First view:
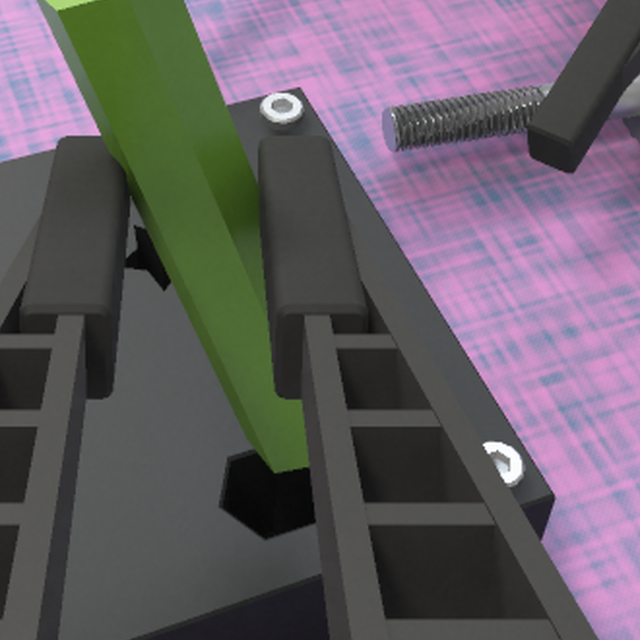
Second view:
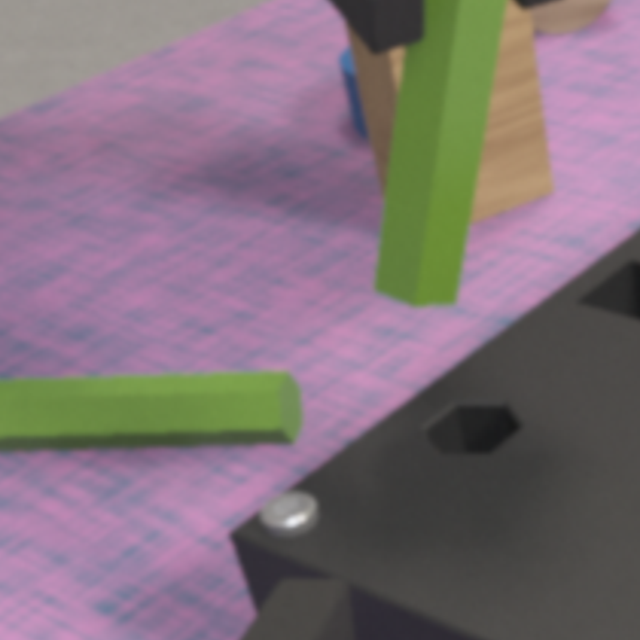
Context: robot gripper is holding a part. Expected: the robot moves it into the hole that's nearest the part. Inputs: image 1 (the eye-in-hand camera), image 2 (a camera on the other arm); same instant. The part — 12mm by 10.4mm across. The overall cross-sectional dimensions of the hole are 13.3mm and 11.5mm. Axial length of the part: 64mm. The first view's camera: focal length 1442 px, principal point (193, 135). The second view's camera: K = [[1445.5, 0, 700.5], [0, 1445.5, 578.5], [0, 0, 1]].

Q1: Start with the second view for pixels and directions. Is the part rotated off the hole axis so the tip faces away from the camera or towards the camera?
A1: towards

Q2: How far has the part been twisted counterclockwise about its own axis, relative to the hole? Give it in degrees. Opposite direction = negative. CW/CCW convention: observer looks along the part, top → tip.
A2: -20

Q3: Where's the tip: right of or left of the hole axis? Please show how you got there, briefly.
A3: Tip at (415, 288), hole at (472, 426)
Gap along the axis ≈ 19.5 mm
Pushed straight in, it lands at (443, 417)
Its miss has a component of 26.8 px left
Scale that way ≈ 7.55 px/mm
Offset = 26.8 / 7.55 = 3.5 mm
Answer: left

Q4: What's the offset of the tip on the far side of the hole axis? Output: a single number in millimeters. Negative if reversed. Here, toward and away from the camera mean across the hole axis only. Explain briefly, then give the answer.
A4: The second view: tip at (415, 288), hole at (472, 426)
The first view: tip at (299, 429), hole at (273, 489)
Let g be the gap along the axis, d the offset away from the second view's camera, and s the offset to the right in the second view
s ≈ -3.5 mm
In the second view it looks 18.2 mm out along the axis: 0.84 g + 0.55 d + 0.01 s = 18.2
In the first view it looks 6.6 mm out along the axis: 0.53 g - 0.81 d + 0.25 s = 6.6
Solving: g = 19.4 mm, d = 3.5 mm
Answer: 3.5
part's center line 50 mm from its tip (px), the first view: (149, 89)
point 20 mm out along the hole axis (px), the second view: (446, 293)
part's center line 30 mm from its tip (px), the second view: (451, 47)
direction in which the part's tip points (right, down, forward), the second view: [-0.24, 0.82, 0.53]
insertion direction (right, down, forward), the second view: [0.06, 0.76, 0.65]
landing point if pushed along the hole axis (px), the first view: (290, 522)
